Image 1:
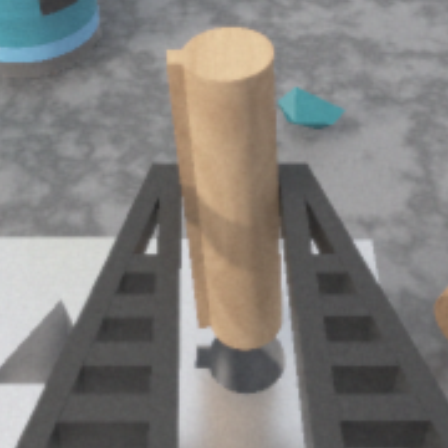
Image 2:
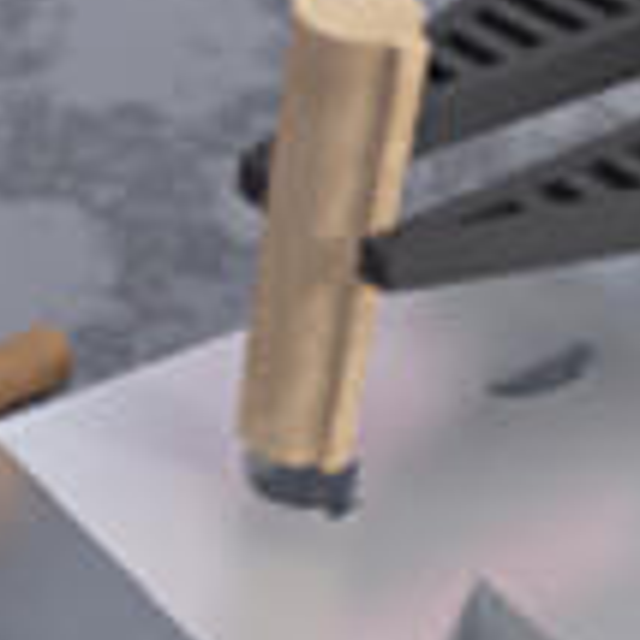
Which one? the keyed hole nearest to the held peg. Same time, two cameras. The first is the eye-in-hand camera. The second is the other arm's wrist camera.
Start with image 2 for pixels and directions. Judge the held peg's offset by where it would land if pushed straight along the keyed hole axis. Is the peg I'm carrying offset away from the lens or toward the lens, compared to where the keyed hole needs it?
It's offset toward the lens.
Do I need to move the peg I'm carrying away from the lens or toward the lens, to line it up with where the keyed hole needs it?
I need to move it away from the lens.
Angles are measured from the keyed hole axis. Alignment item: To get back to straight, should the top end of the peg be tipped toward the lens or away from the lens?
The top end should be tipped 2.4° away from the lens.
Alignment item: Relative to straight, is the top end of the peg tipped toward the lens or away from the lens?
The top end is tipped 2.4° toward the lens.
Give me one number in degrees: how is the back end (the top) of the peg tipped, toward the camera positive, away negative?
+2.4°
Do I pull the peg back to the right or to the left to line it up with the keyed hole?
right
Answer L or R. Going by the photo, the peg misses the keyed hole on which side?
L
